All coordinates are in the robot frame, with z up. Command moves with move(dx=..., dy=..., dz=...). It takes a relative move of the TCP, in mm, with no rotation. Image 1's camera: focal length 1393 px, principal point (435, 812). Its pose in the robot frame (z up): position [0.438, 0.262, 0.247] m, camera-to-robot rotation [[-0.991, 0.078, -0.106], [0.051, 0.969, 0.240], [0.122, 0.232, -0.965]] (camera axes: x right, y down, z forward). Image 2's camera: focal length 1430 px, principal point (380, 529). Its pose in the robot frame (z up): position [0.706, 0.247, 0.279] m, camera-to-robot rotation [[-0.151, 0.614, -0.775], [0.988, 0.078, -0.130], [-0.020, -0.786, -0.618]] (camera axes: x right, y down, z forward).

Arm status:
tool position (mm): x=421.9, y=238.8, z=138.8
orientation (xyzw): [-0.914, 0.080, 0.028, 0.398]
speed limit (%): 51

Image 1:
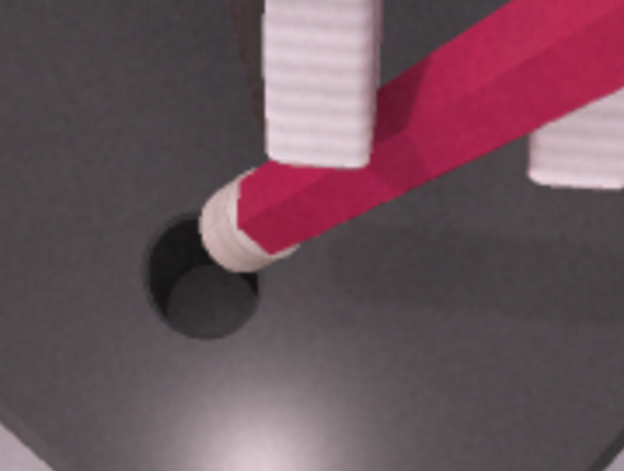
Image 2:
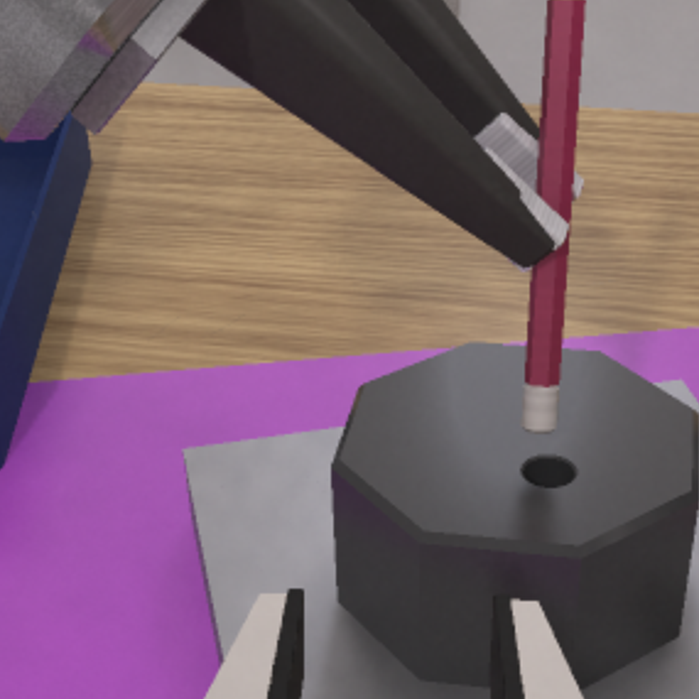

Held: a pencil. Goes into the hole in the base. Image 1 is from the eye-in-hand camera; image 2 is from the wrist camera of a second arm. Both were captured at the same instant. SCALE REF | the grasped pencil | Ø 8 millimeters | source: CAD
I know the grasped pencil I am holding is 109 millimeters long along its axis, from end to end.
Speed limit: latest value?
51%
